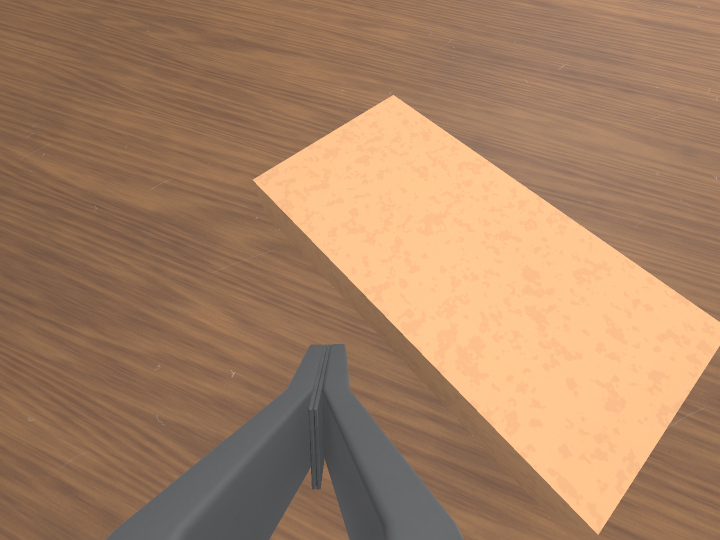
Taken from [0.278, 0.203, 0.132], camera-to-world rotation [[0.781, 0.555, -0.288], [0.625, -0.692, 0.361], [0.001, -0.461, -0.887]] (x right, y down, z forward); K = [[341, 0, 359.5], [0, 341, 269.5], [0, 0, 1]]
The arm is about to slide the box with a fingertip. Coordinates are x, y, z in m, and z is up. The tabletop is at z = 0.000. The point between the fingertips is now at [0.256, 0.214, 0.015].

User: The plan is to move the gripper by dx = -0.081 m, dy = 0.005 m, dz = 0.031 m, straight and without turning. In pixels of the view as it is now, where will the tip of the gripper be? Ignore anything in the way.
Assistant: [142, 180]

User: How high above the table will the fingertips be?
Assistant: 0.046 m

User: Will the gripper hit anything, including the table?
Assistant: No.
